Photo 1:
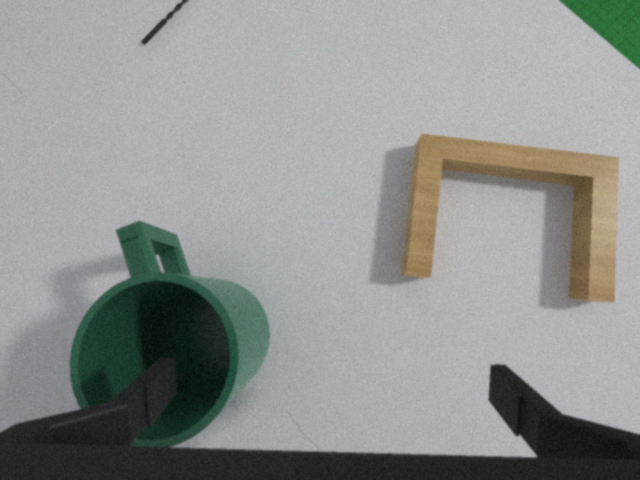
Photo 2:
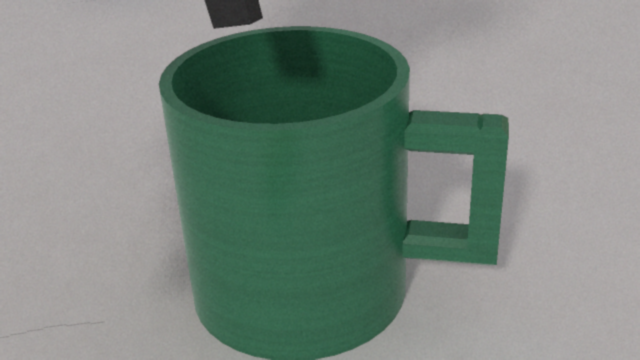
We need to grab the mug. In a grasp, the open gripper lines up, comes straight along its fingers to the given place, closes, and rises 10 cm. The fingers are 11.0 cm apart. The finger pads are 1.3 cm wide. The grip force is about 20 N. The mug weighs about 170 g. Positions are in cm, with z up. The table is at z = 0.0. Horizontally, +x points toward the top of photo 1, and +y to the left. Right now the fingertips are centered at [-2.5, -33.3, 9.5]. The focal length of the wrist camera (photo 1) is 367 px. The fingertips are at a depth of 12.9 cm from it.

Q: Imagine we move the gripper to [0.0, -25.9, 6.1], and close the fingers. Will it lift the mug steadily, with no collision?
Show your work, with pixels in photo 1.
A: Open fingertips: [54, 300] and [289, 304]
Their height above the table: 6.1 cm
Way in: clear.
The fingers overlap it by 1.8 cm from their tips.
Width at the pads: 6.4 cm
Once gripped, the pads press on it about 20° from head-on.
Weight: about 170 g
Center of mass: [189, 332]
The pads can hold that.
Answer: Yes
